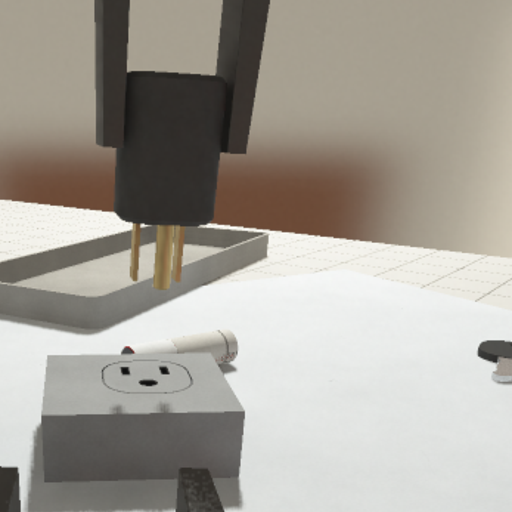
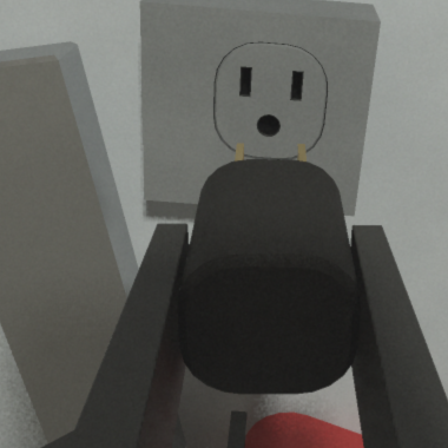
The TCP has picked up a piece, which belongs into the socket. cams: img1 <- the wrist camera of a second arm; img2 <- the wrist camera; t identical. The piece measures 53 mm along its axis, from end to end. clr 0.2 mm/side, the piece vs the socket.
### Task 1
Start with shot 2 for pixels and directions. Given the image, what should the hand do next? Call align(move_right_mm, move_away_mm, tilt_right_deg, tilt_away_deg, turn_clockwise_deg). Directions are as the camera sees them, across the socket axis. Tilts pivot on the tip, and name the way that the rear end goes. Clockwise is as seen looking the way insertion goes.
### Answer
align(-2.3, -6.1, -2, 0, 3)
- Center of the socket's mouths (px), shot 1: (146, 376)
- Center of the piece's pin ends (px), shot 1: (157, 283)
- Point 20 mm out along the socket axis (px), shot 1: (147, 313)
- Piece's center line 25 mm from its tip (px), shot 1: (164, 192)
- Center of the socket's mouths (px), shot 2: (270, 103)
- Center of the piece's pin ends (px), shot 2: (270, 178)
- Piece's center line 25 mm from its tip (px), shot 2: (270, 237)
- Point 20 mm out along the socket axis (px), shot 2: (265, 132)
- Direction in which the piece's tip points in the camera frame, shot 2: [-0.03, -0.45, 0.89]
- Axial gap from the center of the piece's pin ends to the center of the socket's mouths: 30 mm
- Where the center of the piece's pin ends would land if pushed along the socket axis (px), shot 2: (276, 127)
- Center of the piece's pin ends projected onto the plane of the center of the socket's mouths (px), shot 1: (154, 382)
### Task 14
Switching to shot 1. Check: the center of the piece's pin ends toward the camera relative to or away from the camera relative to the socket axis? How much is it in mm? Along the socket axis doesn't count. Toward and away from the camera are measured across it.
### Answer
Toward, 6 mm
